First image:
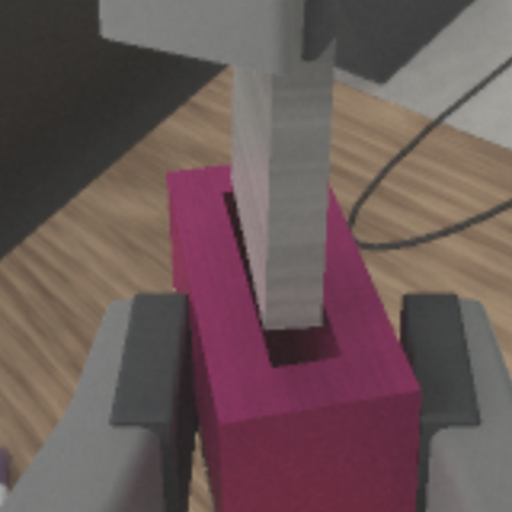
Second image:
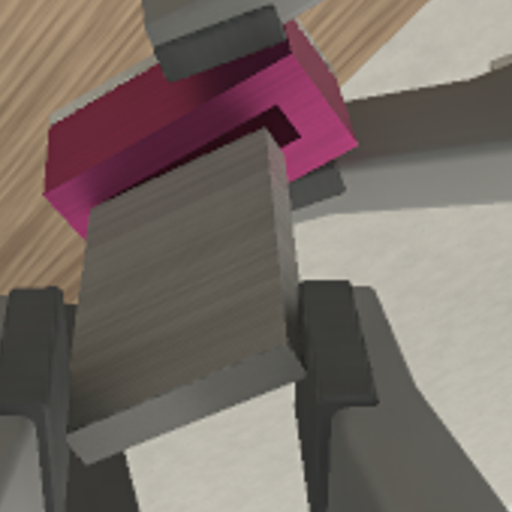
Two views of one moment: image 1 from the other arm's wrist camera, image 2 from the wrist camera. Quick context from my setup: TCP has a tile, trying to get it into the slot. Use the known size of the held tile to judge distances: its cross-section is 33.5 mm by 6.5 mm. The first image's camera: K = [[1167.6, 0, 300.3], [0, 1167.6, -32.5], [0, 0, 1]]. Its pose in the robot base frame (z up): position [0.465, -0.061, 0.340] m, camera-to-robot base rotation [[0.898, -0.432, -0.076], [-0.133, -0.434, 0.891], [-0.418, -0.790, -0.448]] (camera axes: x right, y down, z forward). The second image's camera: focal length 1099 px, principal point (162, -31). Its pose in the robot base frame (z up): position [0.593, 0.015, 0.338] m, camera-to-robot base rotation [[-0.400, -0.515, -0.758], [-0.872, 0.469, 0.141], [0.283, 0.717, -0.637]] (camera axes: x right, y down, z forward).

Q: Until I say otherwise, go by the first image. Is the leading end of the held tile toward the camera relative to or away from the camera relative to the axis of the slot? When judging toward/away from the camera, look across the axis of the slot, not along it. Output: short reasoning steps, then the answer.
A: The first image: leading end at (271, 245), slot at (276, 266)
The second image: leading end at (185, 182), slot at (199, 170)
Let g be the gap along the axis, d the offset away from the first image's camera, and s the offset to the right in the first image
s ≈ -0.5 mm
In the first image it looks 2.5 mm out along the axis: 0.8 g + 0.6 d = 2.5
In the second image it looks -2.5 mm across the axis (right is positive): -0.95 d - 0.3 s = -2.5
Solving: g = 1.0 mm, d = 2.8 mm
So: away
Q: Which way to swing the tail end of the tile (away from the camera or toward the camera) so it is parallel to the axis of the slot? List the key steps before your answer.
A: Leading end at (271, 245)
20 mm back along its center line: (276, 101)
If it were straight, that would be at (268, 105)
The difference has a component of 4.1 px away from the camera
At about 4.14 px/mm, that's 4.1 / 4.14 = 1.0 mm
Its tail end leans asin(1.0 / 20) = 3° that way, so its leading end points toward the camera
So: toward
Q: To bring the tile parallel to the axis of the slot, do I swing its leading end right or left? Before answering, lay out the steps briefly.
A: Leading end at (271, 245)
20 mm back along its center line: (276, 101)
If it were straight, that would be at (268, 105)
The difference has a component of 7.8 px right
At about 8.41 px/mm, that's 7.8 / 8.41 = 0.9 mm
Its tail end leans asin(0.9 / 20) = 3° that way, so its leading end points left
So: right
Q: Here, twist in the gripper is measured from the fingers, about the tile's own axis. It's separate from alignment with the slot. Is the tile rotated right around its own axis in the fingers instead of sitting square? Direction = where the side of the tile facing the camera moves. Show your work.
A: Across its leading end, its midline runs from (245, 247) to (297, 244)
Square in the fingers, that would run from (247, 240) to (295, 251)
So it's rolled about 29° right
So: yes
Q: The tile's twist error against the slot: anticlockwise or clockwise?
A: The twist error is clockwise.
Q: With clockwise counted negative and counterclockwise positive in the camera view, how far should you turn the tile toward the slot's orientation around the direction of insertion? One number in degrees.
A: +3°
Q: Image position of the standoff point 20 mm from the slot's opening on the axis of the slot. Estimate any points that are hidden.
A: (273, 124)
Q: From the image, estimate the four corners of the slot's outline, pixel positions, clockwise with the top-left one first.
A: (221, 192), (279, 185), (342, 356), (271, 368)
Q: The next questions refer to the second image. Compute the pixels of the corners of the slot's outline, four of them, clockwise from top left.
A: (99, 203), (277, 103), (302, 137), (126, 233)
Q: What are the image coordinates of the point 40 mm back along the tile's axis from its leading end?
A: (183, 365)
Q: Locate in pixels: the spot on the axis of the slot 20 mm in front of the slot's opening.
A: (208, 253)
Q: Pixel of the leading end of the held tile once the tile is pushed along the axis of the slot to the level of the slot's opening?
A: (185, 178)
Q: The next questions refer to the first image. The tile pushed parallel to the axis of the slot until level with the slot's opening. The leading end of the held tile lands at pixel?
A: (271, 252)
